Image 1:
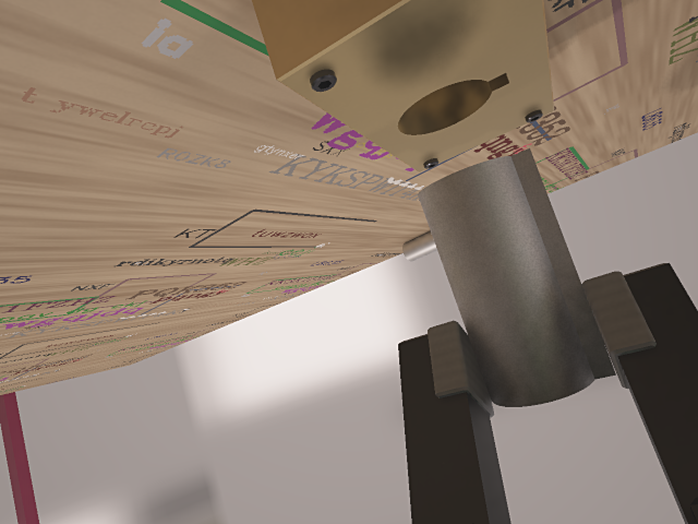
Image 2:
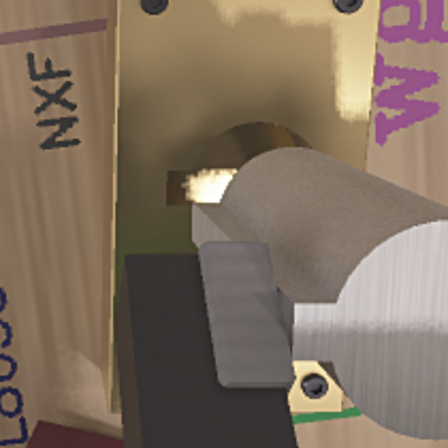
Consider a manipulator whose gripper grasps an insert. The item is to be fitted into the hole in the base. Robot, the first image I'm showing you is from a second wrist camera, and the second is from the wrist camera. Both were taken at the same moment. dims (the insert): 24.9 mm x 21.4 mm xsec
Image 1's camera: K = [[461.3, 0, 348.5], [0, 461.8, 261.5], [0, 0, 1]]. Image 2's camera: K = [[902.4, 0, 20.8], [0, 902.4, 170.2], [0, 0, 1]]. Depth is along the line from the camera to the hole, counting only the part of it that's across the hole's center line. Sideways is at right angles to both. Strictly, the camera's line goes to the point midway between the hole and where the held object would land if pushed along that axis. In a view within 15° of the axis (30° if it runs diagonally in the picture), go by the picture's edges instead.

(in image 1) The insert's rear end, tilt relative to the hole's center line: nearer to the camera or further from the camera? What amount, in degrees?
5° further
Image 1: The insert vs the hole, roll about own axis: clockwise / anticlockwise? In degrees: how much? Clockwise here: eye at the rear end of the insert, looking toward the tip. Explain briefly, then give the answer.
Across its tip, its midline runs from (412, 199) to (521, 153)
Matched to the hole, that would run from (412, 199) to (521, 153)
So it's rolled about 0°
Answer: 0°
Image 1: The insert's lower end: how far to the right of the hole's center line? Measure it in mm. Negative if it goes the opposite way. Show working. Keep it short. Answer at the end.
Tip at (464, 177), hole at (444, 109)
Gap along the axis ≈ 16.2 mm
Pushed straight in, it lands at (440, 111)
Its miss has a component of 4.6 px to the left
Scale that way ≈ 4.69 px/mm
Offset = 4.6 / 4.69 = 1.0 mm
Answer: -1.0
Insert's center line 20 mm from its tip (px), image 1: (496, 264)
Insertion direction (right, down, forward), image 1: [-0.30, -0.94, 0.16]
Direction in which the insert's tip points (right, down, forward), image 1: [-0.32, -0.94, 0.07]
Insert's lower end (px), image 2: (289, 220)
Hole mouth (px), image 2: (255, 187)
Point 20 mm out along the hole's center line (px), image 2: (290, 226)
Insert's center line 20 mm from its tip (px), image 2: (339, 256)
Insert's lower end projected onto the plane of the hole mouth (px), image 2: (260, 189)
